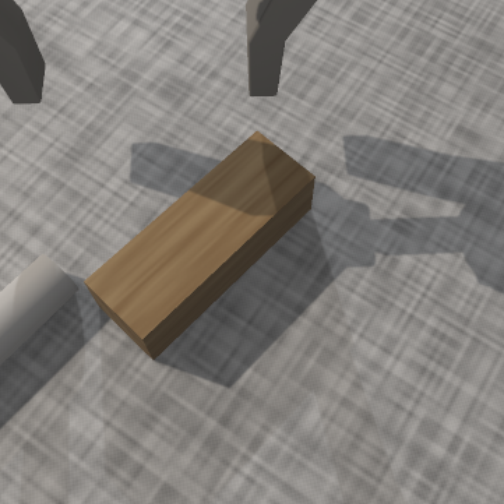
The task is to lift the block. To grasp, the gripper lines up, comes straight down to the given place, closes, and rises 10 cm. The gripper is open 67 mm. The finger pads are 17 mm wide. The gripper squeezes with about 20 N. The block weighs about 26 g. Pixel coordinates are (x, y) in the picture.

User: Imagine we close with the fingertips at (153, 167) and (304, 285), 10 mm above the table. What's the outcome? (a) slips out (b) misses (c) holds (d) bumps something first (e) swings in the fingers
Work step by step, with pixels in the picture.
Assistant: Way in: clear.
The fingers overlap it by 12 mm from their tips.
Width at the pads: 25 mm
Once gripped, the pads press on it head-on.
Weight: about 26 g
Center of mass: (206, 242), 9 mm horizontally from the middle of where it's gripped
The pads can hold that.
Answer: c
